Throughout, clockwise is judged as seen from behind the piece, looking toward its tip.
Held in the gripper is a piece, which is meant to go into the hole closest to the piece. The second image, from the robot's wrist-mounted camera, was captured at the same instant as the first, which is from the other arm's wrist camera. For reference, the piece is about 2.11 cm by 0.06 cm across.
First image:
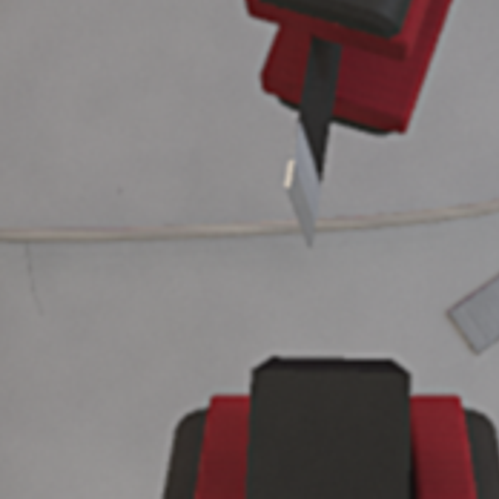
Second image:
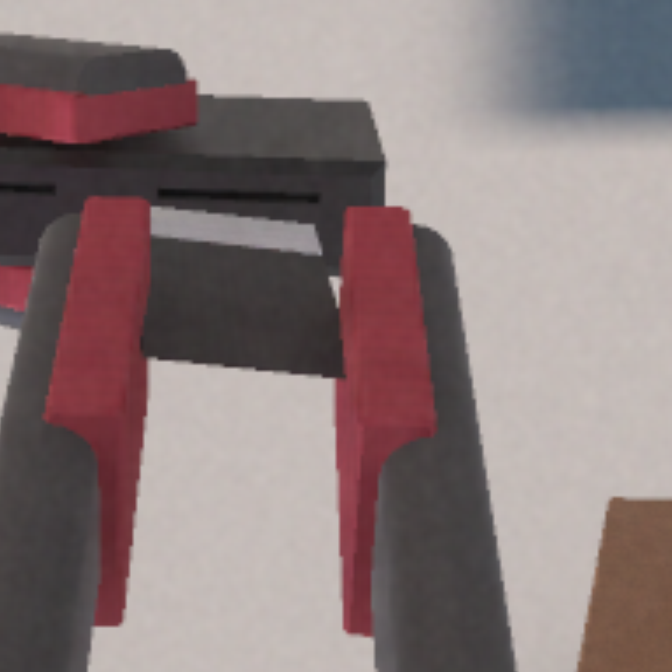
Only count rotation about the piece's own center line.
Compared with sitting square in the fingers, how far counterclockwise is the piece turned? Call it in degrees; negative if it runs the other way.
-6
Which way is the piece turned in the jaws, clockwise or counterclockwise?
Clockwise
